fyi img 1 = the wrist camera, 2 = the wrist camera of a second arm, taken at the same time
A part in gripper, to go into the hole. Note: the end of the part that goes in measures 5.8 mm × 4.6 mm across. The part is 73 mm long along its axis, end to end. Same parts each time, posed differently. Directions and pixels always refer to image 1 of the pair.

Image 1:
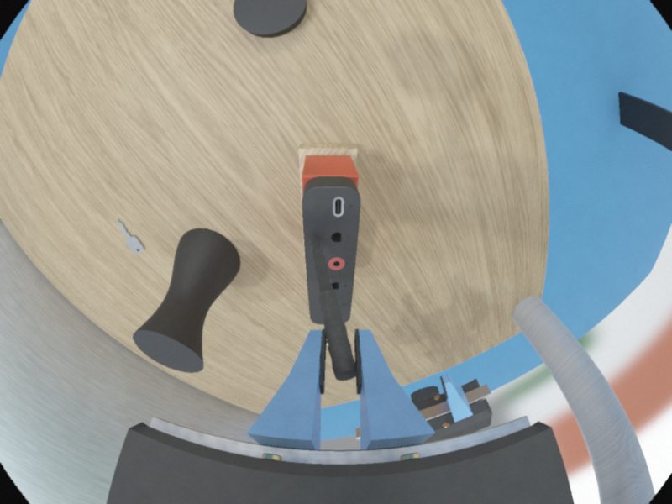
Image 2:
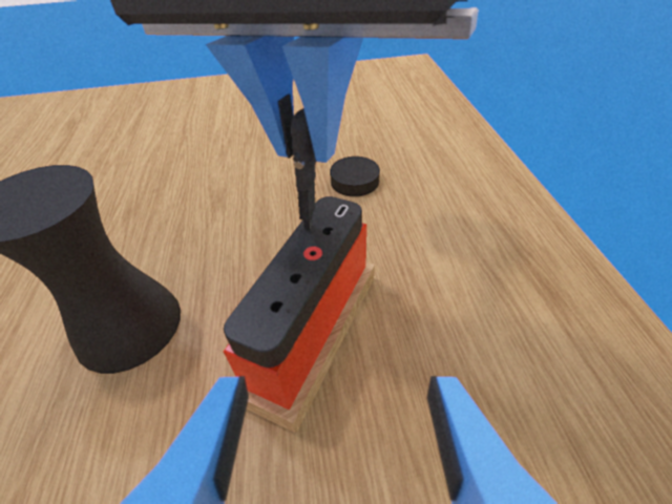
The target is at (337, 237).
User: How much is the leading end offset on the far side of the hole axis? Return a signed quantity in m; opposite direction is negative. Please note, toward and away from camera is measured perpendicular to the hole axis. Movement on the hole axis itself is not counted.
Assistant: +0.001

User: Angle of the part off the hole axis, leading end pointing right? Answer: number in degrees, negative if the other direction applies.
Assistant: -8

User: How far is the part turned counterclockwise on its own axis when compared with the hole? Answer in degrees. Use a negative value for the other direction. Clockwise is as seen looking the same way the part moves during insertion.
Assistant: +8

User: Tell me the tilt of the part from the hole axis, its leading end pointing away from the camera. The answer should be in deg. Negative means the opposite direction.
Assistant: -9

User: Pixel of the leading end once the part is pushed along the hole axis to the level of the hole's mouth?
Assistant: (315, 239)

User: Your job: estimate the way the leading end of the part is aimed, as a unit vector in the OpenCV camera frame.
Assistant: [-0.21, -0.71, 0.67]

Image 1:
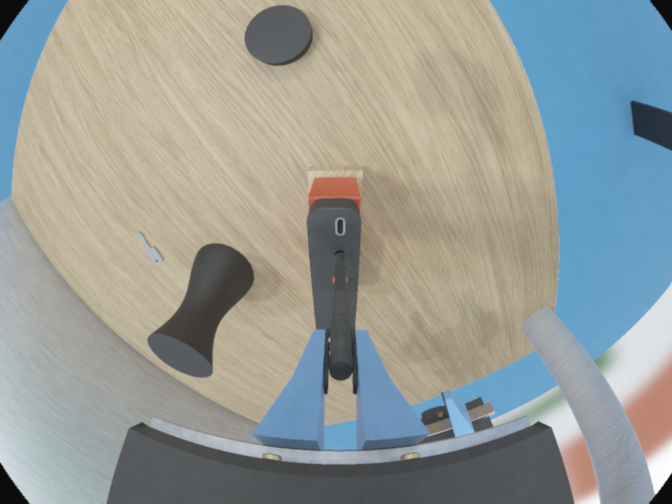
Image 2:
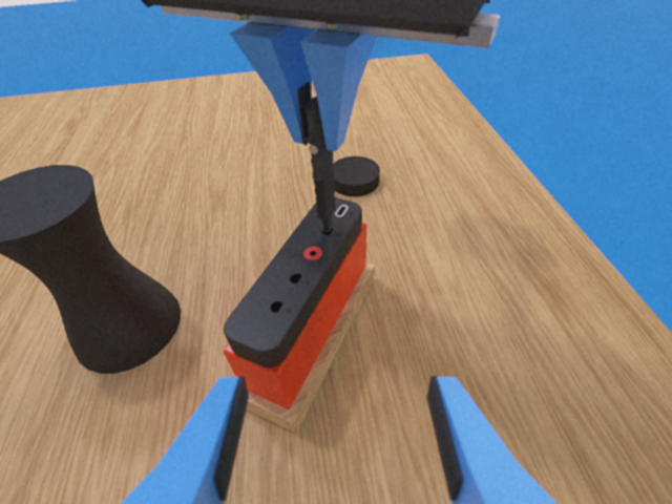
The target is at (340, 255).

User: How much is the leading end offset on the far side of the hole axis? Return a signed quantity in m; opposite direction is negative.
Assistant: 0.000

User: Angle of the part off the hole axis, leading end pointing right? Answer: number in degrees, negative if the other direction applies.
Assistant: 0

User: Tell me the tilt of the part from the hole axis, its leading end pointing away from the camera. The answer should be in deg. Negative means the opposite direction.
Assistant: 0

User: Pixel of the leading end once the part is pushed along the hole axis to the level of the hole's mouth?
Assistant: (340, 255)

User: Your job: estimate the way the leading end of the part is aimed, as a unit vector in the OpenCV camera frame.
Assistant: [0.00, -0.55, 0.84]
